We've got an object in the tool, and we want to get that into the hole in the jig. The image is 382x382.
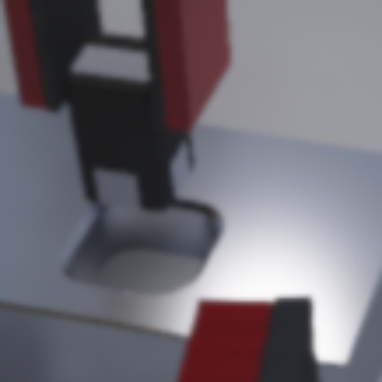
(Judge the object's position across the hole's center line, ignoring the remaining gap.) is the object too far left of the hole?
no

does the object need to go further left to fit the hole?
yes

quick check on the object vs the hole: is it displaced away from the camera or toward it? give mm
away from the camera, 4.4 mm

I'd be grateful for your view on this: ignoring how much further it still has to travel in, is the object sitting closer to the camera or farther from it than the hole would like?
farther

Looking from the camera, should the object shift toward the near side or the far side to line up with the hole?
Near side
